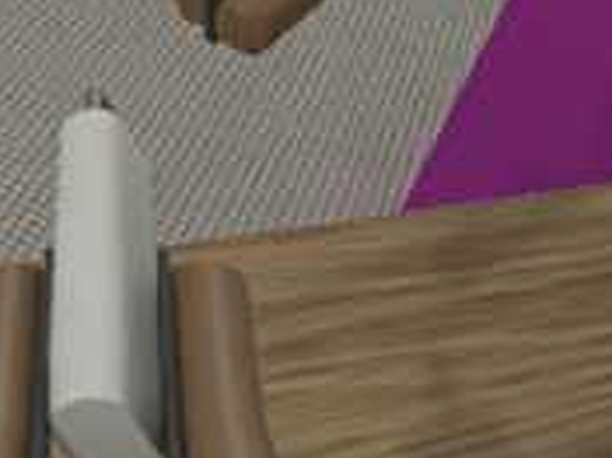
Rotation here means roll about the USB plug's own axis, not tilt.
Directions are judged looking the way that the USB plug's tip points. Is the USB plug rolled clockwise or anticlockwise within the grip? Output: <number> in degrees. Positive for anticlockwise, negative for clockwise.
26
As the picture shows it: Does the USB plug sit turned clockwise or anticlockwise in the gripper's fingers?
Anticlockwise
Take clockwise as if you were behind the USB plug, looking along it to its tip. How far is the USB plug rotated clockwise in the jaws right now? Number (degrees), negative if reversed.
-26
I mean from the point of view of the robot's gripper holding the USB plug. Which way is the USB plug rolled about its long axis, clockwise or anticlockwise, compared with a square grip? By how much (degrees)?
Anticlockwise, 26 degrees
